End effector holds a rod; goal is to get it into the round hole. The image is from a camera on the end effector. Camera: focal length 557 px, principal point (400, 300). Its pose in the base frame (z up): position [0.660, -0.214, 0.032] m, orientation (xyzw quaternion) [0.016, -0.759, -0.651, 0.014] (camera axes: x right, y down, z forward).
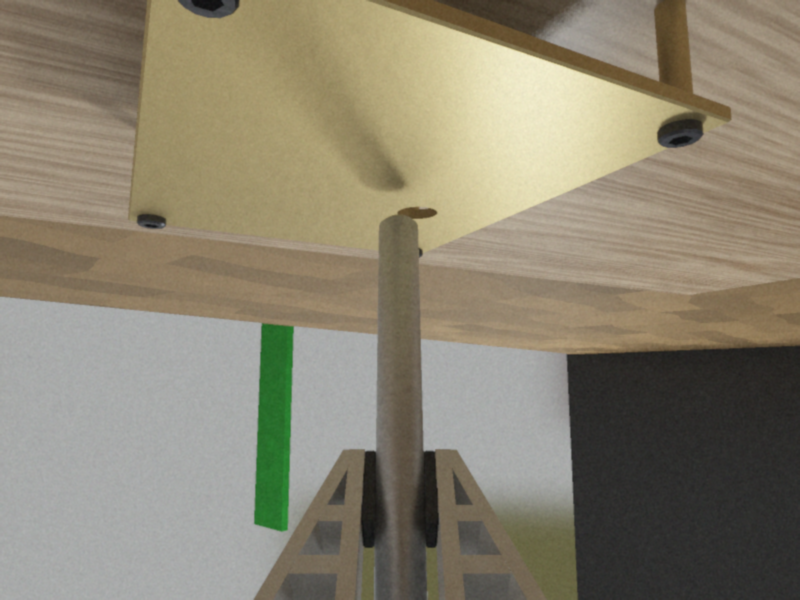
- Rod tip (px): (398, 222)
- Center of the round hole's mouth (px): (417, 213)
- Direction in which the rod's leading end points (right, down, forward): [-0.01, -0.89, 0.45]
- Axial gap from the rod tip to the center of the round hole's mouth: 5.3 mm
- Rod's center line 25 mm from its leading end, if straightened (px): (398, 330)
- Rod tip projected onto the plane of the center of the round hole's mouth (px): (398, 200)
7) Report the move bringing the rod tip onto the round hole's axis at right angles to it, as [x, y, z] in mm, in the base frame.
[-5.1, 9.7, 0.0]
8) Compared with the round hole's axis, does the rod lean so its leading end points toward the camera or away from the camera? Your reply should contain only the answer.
Away
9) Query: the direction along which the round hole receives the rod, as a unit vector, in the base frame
[0.00, 0.00, -1.00]
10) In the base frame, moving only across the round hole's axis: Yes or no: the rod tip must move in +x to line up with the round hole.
No
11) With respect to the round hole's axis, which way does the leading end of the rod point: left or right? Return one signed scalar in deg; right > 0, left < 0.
-1
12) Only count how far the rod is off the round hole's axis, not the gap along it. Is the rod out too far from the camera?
No
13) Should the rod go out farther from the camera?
Yes
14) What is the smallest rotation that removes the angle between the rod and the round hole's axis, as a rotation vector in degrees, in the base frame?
[-18, 0, 0]
